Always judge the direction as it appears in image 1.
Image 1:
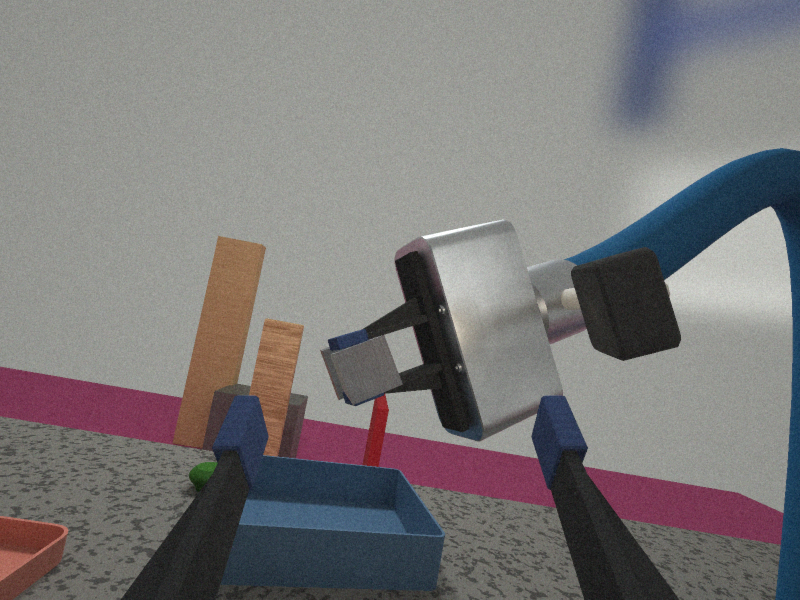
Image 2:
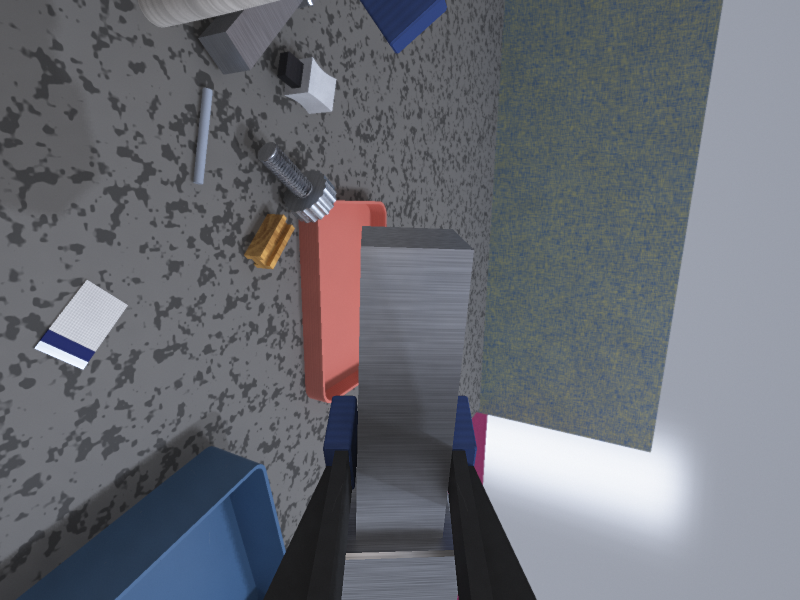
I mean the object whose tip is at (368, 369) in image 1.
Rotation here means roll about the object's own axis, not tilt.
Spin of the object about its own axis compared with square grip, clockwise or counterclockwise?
Counterclockwise
